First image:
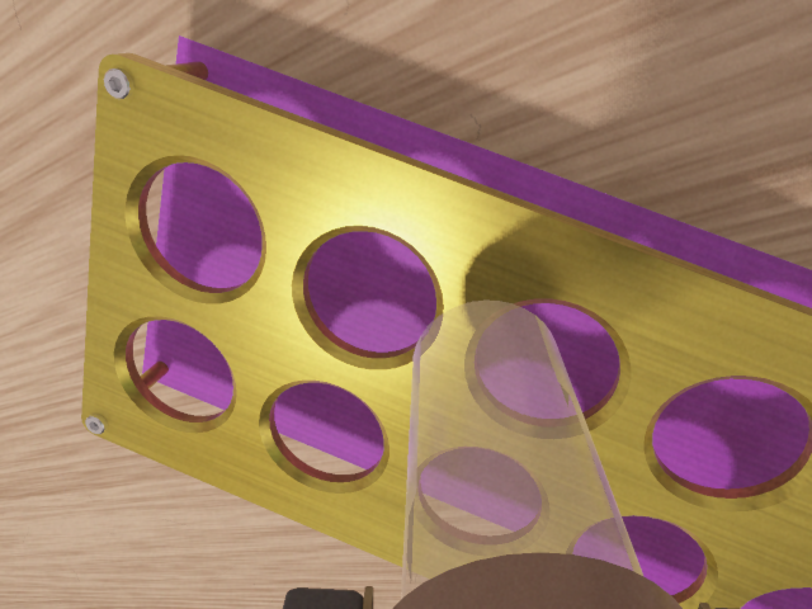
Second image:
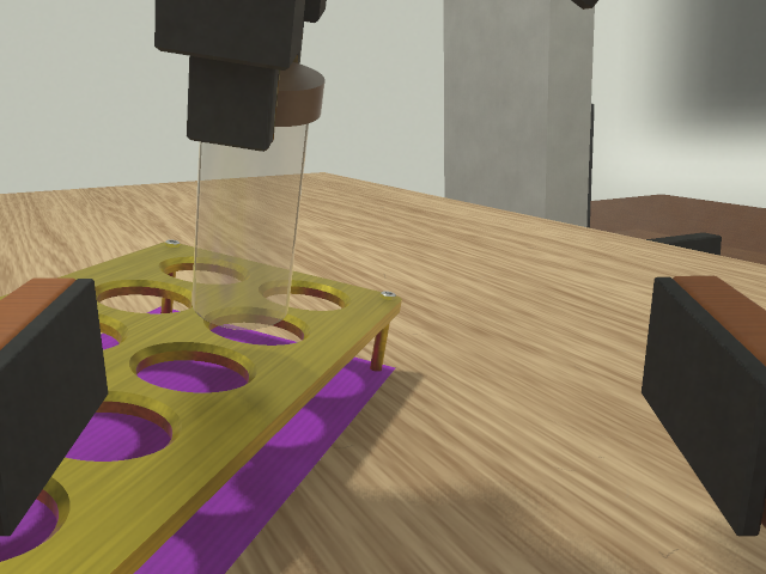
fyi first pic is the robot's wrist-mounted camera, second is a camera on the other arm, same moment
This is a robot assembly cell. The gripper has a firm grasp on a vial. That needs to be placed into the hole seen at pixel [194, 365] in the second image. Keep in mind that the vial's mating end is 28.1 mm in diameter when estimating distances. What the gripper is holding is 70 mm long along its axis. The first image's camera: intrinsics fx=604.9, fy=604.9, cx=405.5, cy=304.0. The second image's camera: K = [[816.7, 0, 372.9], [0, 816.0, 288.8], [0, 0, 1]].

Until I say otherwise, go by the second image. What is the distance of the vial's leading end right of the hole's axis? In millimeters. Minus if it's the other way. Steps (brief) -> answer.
Tip at (240, 307), hole at (194, 365)
Gap along the axis ≈ 15.4 mm
Pushed straight in, it lands at (235, 355)
Its miss has a component of 39.4 px right
Scale that way ≈ 3.48 px/mm
Offset = 39.4 / 3.48 = 11.3 mm
Final answer: 11.3

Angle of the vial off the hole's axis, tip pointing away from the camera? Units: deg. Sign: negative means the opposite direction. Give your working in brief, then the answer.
If it were straight, the vial would be seen about 71° from end-on
It's seen about 60° from end-on
Its tail end leans 71 - 60 = 11° closer to the camera, so its tip points farther from the camera
Final answer: 11

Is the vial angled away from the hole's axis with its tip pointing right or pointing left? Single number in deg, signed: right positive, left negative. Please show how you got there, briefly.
Tip at (240, 307)
30 mm back along its center line: (247, 214)
If it were straight, that would be at (251, 207)
The difference has a component of 3.9 px left
At about 3.61 px/mm, that's 3.9 / 3.61 = 1.1 mm
Its tail end leans asin(1.1 / 30) = 2° that way, so its tip points right
Final answer: 2

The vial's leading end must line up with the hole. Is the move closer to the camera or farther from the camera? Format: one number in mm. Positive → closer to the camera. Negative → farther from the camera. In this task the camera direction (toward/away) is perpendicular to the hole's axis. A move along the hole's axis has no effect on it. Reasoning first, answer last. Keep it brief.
The second image: tip at (240, 307), hole at (194, 365)
The first image: tip at (484, 363), hole at (544, 372)
Let g be the gap along the axis, d the offset away from the second image's camera, and s the offset to the right in the second image
s ≈ 11.3 mm
In the second image it looks 18.2 mm out along the axis: 0.92 g + 0.4 d - 0.01 s = 18.2
In the first image it looks -11.5 mm across the axis (right is positive): -1.0 d - 0.1 s = -11.5
Solving: g = 15.4 mm, d = 10.4 mm
Final answer: 10.4

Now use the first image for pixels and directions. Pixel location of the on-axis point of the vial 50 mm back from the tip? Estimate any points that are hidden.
(518, 580)

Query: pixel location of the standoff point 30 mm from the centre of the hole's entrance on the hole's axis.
(539, 460)

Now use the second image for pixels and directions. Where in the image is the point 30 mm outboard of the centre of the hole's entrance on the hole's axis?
(204, 265)

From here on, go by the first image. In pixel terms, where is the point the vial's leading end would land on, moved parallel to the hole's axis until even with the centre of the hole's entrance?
(493, 327)
